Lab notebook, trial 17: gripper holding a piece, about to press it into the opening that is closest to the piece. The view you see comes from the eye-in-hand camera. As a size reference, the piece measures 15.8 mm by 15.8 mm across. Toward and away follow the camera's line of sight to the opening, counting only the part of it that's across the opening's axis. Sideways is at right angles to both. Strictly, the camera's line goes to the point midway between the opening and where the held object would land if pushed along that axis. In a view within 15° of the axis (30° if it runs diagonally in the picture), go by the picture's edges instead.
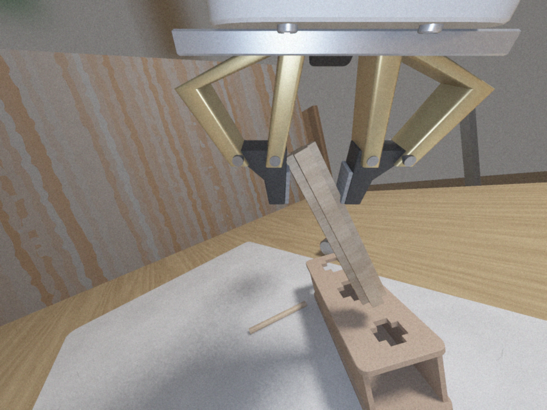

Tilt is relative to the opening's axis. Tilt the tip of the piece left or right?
Left
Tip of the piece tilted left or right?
Right
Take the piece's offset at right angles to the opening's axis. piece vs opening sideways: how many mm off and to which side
6 mm, left
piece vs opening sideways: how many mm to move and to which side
6 mm, right
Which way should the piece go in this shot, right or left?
It should go right.
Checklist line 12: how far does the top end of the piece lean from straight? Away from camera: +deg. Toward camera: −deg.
-12°
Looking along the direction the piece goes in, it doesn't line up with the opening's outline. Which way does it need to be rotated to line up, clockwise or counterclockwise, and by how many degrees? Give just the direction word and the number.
counterclockwise 4
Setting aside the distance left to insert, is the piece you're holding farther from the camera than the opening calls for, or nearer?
Farther
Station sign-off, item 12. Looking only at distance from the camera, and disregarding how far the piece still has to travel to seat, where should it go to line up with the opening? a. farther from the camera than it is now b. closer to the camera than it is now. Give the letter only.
b
